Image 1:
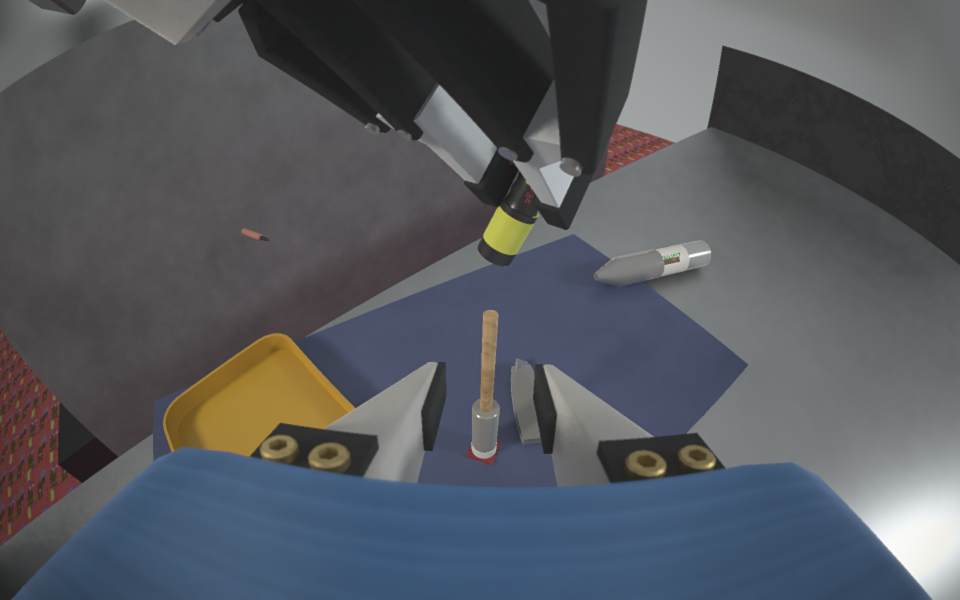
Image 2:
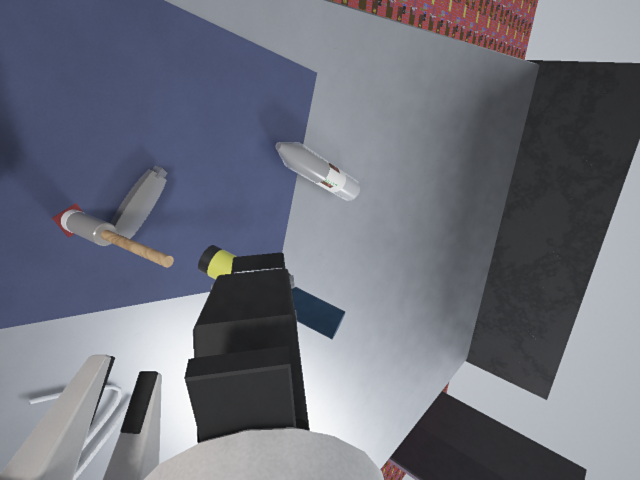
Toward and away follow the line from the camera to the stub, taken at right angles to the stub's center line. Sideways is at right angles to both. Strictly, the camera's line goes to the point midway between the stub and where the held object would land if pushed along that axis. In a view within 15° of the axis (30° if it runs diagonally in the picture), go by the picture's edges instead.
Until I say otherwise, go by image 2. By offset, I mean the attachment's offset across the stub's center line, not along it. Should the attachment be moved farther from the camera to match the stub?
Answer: No
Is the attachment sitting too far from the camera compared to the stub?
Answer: Yes
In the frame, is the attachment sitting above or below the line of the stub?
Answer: Above
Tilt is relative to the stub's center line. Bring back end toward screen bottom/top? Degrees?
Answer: Toward screen top, 5°
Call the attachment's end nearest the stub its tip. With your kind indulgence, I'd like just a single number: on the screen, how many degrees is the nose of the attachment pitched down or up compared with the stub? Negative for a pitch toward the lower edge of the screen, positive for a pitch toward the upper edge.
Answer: +5°
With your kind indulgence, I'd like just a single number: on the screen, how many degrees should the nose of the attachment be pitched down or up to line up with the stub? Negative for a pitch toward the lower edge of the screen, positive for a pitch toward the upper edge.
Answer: -5°
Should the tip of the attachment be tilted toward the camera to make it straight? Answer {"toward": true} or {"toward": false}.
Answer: {"toward": false}
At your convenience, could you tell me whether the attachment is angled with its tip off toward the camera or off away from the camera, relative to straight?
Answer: Toward
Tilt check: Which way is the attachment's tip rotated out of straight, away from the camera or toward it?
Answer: The tip is rotated 23° toward the camera.
